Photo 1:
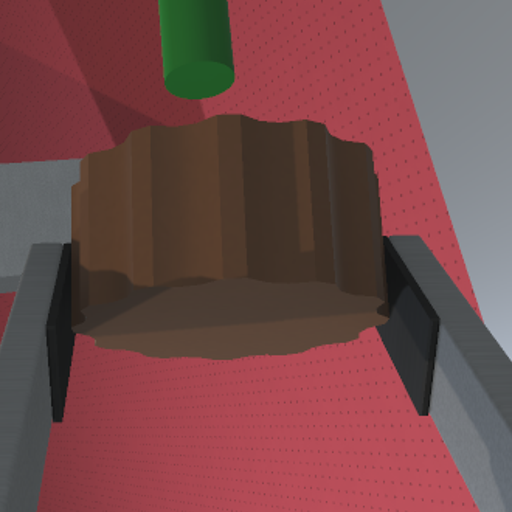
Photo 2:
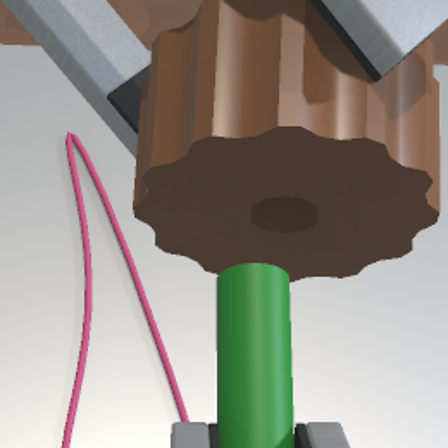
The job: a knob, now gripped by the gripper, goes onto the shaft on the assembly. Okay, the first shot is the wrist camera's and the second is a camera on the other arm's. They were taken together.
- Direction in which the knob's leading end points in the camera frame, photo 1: [-0.02, -0.97, 0.24]
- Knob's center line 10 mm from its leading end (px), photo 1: [226, 277]
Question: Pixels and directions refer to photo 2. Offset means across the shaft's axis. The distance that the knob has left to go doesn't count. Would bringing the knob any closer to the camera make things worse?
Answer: No
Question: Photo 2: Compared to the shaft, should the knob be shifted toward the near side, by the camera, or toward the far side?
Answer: Toward the near side, 4 mm.
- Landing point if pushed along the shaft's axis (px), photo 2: [286, 298]
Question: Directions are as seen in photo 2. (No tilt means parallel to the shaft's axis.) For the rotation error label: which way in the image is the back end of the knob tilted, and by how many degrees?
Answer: Right, 3.4°
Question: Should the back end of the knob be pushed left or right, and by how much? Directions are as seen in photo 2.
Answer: Left, 3.4°
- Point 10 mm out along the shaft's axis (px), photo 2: [250, 189]
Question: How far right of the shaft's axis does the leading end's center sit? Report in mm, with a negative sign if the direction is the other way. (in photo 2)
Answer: 3
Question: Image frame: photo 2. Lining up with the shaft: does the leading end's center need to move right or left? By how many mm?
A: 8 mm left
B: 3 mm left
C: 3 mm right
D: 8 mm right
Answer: B
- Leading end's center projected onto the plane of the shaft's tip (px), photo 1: [215, 104]
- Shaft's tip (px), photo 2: [252, 280]
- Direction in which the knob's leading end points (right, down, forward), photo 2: [-0.06, 0.97, -0.25]
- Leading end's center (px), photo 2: [284, 215]
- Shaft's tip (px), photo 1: [199, 80]
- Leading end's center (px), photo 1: [223, 184]
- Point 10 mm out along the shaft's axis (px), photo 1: [207, 170]
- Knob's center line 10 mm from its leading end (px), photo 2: [287, 129]
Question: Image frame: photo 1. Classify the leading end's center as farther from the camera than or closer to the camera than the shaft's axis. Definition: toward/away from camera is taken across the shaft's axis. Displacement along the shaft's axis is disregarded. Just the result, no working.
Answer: Farther
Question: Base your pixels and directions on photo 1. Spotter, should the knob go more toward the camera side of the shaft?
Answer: Yes
